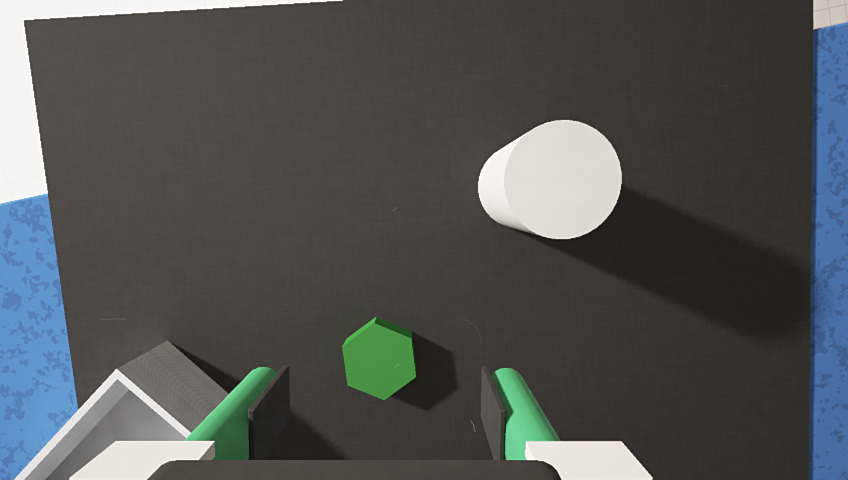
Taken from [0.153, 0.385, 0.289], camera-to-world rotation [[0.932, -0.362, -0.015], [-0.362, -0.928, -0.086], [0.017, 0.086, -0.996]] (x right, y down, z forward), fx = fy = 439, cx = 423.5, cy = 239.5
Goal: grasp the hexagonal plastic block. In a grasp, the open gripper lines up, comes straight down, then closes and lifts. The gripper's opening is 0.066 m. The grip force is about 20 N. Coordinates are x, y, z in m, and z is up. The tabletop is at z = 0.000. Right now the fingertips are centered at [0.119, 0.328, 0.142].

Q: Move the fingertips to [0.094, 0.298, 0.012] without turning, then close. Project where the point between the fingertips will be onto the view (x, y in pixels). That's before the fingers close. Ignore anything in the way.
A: [380, 361]

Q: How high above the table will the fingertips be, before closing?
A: 0.012 m

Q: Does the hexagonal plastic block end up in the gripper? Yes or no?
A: Yes

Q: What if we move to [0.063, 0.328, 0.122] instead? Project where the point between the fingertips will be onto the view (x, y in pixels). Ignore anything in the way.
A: [256, 420]

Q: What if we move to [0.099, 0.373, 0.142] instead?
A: [281, 293]

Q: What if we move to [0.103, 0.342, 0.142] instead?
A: [327, 372]

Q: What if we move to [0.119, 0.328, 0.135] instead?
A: [387, 383]

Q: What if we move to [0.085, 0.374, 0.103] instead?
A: [278, 283]

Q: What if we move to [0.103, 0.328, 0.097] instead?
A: [358, 360]

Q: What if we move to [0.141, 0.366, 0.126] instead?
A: [407, 262]

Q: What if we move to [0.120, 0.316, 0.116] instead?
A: [402, 389]
